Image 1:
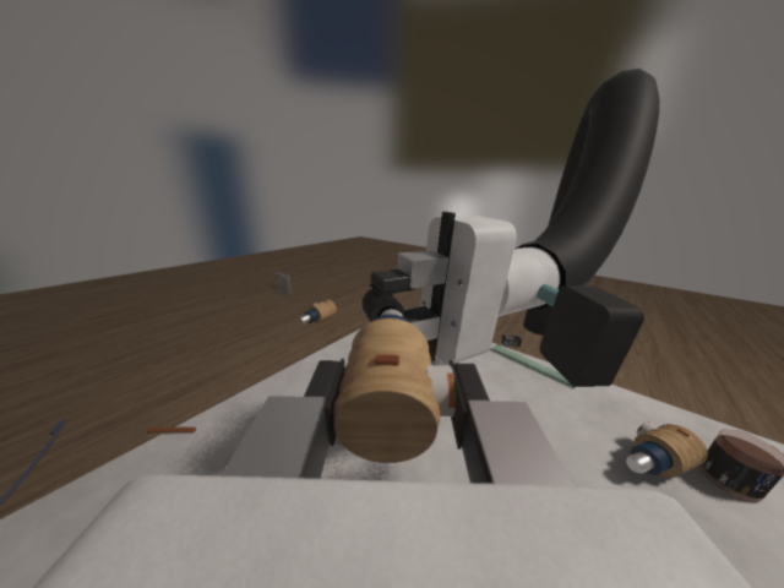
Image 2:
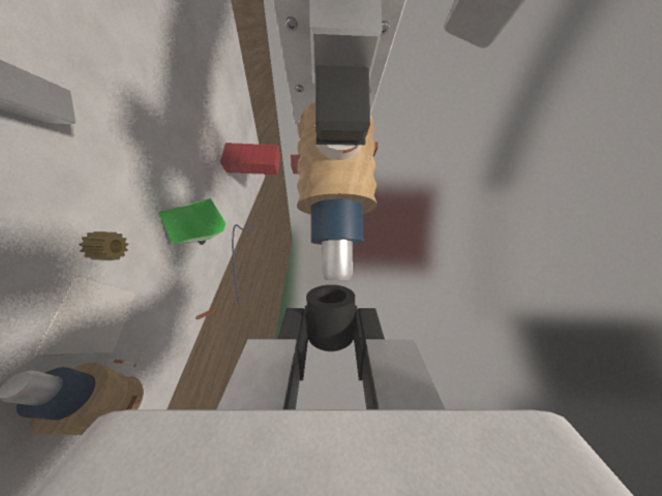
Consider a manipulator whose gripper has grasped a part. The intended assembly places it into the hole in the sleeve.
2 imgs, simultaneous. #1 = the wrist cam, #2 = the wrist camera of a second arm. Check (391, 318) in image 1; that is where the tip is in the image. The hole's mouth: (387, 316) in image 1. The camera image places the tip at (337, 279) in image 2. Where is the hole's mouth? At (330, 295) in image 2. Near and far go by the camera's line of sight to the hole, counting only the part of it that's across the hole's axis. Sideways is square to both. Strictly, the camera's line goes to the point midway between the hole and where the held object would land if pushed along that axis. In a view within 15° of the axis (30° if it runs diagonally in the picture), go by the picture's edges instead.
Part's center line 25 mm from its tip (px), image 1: (390, 340)
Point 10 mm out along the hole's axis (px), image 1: (393, 323)
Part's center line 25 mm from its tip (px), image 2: (336, 228)
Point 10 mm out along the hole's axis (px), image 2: (330, 276)
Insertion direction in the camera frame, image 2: [0.01, 0.96, 0.27]
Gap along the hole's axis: 7.9 mm
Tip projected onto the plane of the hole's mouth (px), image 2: (337, 294)
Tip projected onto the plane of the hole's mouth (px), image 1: (387, 312)
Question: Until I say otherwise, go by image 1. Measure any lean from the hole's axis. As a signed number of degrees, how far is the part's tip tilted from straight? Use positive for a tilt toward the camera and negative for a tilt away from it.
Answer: -13°
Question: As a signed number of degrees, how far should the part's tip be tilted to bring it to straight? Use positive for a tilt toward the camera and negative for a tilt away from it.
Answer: +13°
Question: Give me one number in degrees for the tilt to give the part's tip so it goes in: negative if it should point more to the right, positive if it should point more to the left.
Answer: +18°
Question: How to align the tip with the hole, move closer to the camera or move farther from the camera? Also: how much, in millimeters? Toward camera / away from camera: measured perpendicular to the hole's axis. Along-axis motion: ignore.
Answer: 2.9 mm farther
